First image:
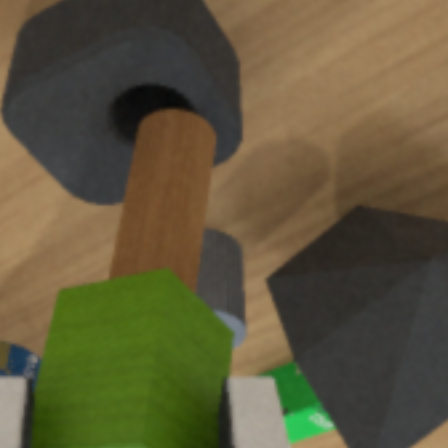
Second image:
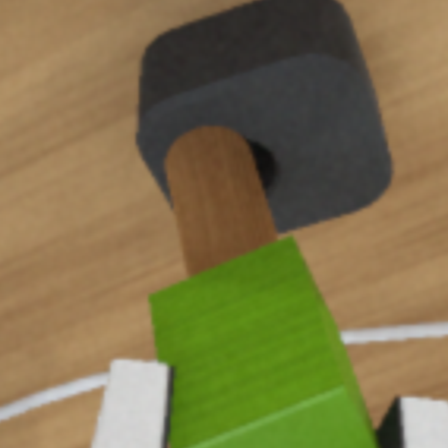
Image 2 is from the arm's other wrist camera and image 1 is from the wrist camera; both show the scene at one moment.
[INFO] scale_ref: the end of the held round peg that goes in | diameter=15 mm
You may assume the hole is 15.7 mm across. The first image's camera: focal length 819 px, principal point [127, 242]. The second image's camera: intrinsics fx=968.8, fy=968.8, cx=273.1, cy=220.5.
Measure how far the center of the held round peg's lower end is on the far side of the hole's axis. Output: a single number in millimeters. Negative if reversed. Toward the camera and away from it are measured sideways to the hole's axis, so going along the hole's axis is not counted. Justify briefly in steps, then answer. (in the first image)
The first image: tip at [177, 136], hole at [151, 119]
The second image: tip at [208, 162], hole at [233, 174]
Let g be the gap along the axis, d the offset away from the first image's camera, and s the offset to the right in the first image
s ≈ 5.0 mm
In the first image it looks 3.1 mm out along the axis: 0.66 g + 0.75 d - 0.02 s = 3.1
In the second image it looks -2.2 mm out along the axis: 0.66 g - 0.73 d - 0.17 s = -2.2
Solving: g = 1.4 mm, d = 3.1 mm
Answer: 3.1

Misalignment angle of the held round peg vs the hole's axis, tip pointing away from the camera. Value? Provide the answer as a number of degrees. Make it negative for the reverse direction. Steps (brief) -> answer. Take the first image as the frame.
Tip at [177, 136]
50 mm back along its center line: [136, 374]
If it were straight, that would be at [171, 359]
The difference has a component of 20.1 px away from the camera
At about 3.37 px/mm, that's 20.1 / 3.37 = 6.0 mm
Its tail end leans asin(6.0 / 50) = 7° that way, so its tip points toward the camera
Answer: -7
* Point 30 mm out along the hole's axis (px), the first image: [145, 239]
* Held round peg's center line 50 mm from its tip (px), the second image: [263, 373]
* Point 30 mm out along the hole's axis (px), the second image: [240, 301]
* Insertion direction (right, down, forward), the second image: [-0.07, -0.69, 0.72]
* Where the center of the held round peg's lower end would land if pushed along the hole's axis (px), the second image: [208, 157]
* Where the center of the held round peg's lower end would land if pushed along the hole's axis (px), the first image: [177, 131]
